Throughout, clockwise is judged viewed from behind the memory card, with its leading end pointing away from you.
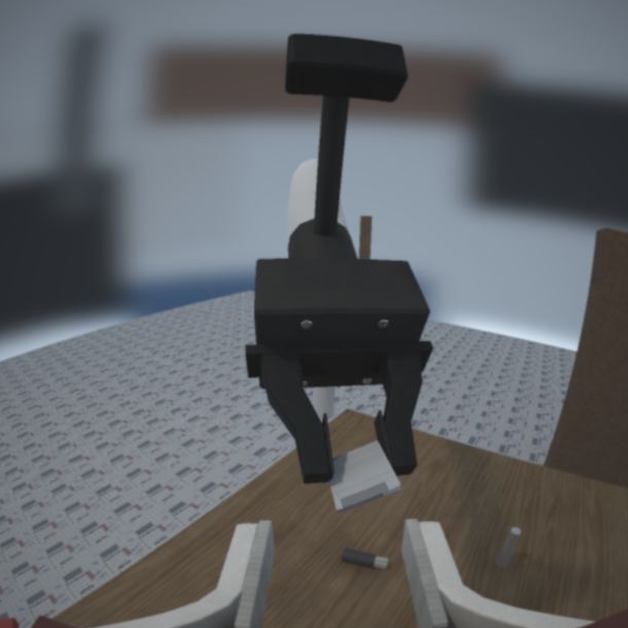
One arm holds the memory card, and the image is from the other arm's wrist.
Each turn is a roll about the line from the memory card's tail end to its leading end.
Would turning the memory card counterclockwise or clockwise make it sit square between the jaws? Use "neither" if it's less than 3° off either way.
Counterclockwise

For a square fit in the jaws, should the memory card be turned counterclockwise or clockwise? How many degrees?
Counterclockwise, 21°
